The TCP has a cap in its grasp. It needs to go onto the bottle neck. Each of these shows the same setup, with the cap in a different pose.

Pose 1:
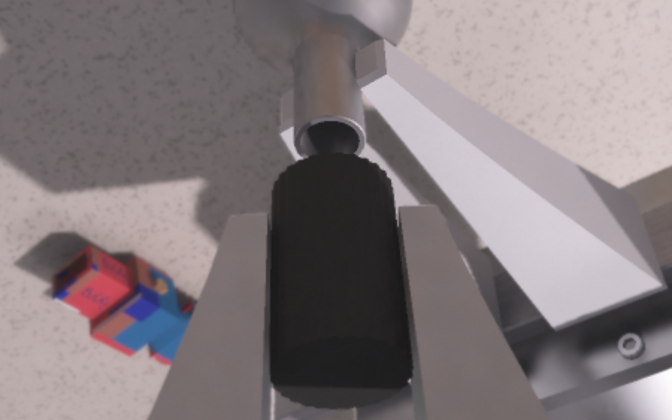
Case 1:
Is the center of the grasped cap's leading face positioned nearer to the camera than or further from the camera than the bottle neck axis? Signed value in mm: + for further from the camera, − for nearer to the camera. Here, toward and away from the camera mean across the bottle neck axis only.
0
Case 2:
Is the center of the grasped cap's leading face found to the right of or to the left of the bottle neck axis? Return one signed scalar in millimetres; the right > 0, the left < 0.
0
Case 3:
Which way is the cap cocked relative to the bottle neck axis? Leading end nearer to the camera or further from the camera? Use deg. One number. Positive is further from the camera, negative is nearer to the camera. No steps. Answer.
0
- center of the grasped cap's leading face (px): [332, 194]
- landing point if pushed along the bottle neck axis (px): [329, 142]
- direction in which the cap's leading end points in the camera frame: [-0.05, -0.74, 0.67]
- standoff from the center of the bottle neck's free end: 10 mm

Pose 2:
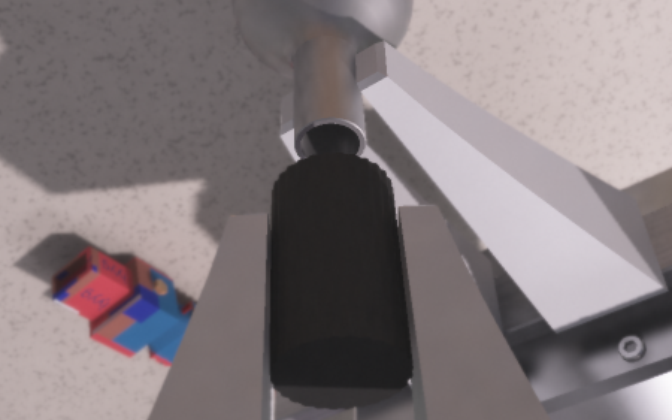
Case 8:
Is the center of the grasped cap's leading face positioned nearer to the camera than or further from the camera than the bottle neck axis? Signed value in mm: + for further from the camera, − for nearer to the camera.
0
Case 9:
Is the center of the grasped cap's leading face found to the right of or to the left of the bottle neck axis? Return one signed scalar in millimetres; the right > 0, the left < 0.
0
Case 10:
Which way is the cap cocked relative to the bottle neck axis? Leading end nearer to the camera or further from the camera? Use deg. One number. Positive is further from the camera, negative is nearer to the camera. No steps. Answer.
0
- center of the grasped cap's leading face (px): [332, 194]
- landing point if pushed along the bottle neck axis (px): [330, 145]
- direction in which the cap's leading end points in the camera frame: [-0.05, -0.74, 0.67]
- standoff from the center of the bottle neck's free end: 10 mm

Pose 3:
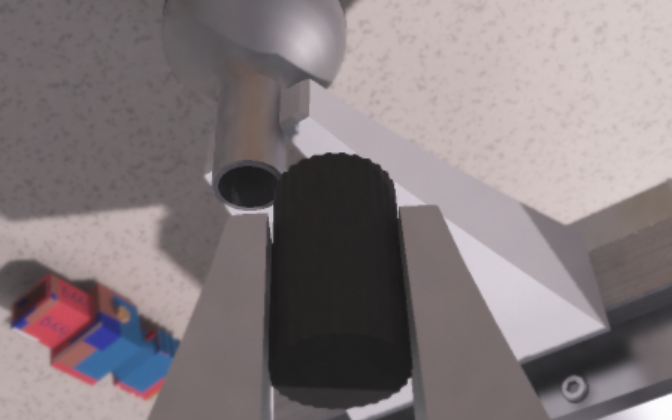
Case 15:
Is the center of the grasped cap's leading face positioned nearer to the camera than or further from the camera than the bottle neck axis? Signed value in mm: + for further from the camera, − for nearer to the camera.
-2
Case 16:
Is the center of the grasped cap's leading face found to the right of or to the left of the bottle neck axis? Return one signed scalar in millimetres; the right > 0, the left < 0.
12
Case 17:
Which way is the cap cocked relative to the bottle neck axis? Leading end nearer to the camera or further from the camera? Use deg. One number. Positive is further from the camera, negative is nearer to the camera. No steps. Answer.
0
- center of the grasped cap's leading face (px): [334, 195]
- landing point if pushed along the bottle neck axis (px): [333, 176]
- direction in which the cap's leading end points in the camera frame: [-0.03, -0.72, 0.69]
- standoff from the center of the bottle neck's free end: 4 mm

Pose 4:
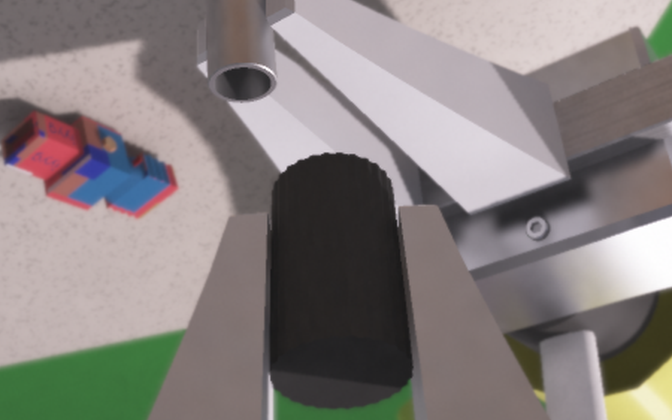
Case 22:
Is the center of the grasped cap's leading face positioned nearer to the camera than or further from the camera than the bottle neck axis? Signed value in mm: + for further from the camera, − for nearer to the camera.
-3
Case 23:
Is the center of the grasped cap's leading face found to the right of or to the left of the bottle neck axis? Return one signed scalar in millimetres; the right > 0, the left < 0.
12
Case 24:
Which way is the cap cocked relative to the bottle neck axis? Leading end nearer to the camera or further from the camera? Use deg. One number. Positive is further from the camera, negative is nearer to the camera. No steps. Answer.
14
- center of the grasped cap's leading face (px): [332, 194]
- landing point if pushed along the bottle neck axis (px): [318, 65]
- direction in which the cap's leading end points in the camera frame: [-0.05, -0.74, 0.67]
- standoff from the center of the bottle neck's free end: 22 mm
